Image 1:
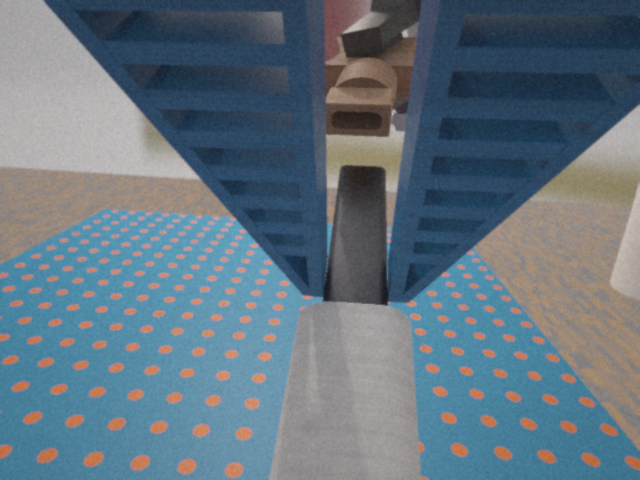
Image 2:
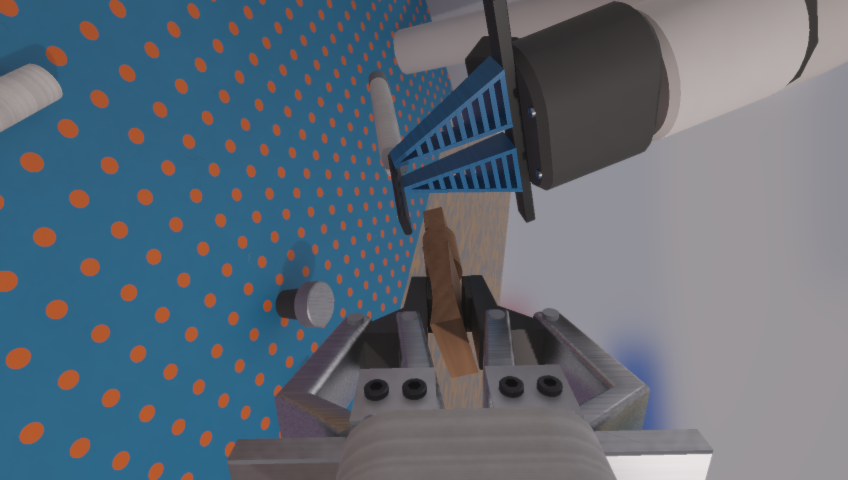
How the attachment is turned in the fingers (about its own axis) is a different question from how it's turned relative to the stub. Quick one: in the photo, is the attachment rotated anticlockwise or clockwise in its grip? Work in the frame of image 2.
It's rotated anticlockwise in its grip.
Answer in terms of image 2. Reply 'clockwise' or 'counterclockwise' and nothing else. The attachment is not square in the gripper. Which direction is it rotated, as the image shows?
counterclockwise
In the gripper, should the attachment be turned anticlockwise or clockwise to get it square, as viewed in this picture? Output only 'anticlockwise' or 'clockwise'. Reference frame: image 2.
clockwise
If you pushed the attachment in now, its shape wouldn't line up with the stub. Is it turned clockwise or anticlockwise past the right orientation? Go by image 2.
It's turned clockwise past it.
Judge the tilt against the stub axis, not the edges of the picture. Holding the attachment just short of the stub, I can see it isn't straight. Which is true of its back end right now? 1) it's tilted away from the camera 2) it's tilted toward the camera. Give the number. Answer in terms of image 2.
2
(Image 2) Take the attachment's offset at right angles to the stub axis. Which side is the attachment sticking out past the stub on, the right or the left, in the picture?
right
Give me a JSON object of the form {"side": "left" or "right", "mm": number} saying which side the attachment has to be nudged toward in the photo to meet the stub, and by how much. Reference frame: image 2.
{"side": "left", "mm": 13}
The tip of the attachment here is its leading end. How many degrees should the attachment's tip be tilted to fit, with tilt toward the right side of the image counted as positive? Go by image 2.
-4°
